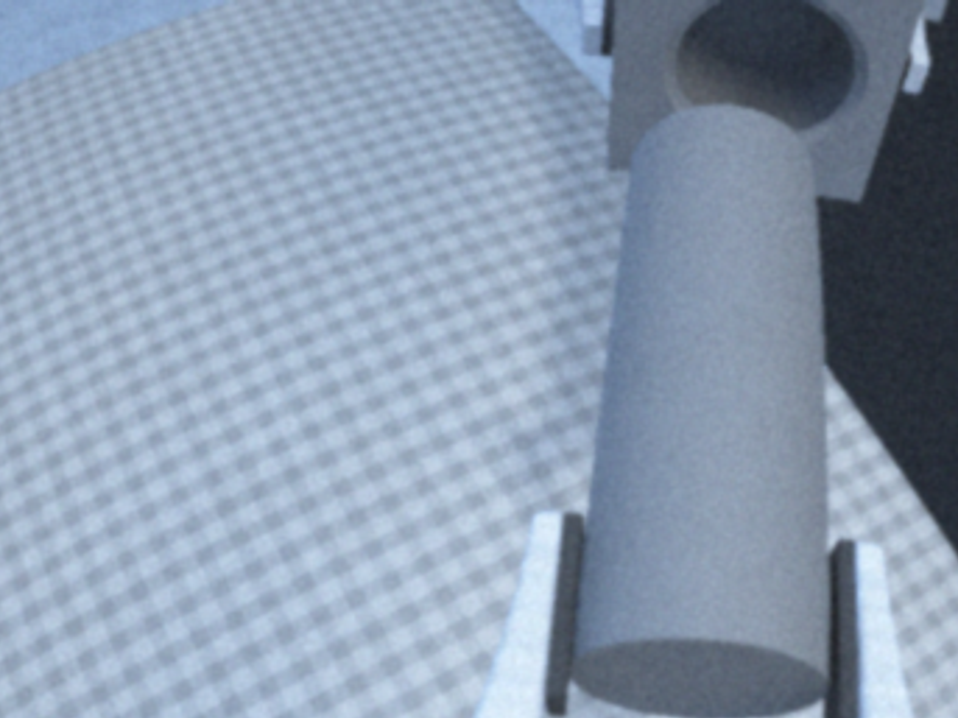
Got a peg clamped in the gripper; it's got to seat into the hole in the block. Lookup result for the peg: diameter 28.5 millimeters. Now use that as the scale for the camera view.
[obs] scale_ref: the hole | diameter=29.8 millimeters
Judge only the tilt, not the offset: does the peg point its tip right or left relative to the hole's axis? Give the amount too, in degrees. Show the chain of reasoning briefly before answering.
Tip at [722, 176]
50 mm back along its center line: [712, 433]
If it were straight, that would be at [718, 426]
The difference has a component of 6.7 px left
At about 8.08 px/mm, that's 6.7 / 8.08 = 0.8 mm
Its back end leans asin(0.8 / 50) = 1° that way, so its tip points right
=> Right, 1°
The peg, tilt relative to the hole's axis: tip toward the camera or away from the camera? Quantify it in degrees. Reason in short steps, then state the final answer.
If it were straight, the peg would be seen about 38° from end-on
It's seen about 40° from end-on
Its back end leans 40 - 38 = 2° away from the camera, so its tip points toward the camera
=> Toward, 2°
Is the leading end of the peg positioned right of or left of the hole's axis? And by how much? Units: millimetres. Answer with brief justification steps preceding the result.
Tip at [722, 176], hole at [765, 74]
Gap along the axis ≈ 19.4 mm
Pushed straight in, it lands at [722, 110]
Its miss has a component of 44.5 px left
Scale that way ≈ 6.01 px/mm
Offset = 44.5 / 6.01 = 7.4 mm
=> Left, 7.4 mm
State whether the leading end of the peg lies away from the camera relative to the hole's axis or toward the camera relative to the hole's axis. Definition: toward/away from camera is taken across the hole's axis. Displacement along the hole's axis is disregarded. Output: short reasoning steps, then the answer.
Tip at [722, 176], hole at [765, 74]
Gap along the axis ≈ 19.4 mm
Pushed straight in, it lands at [722, 110]
Its miss has a component of 35.6 px away from the camera
Scale that way ≈ 4.73 px/mm
Offset = 35.6 / 4.73 = 7.5 mm
=> Away
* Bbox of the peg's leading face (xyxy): [631, 104, 813, 239]
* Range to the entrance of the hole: 15.9 cm
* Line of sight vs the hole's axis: 32°
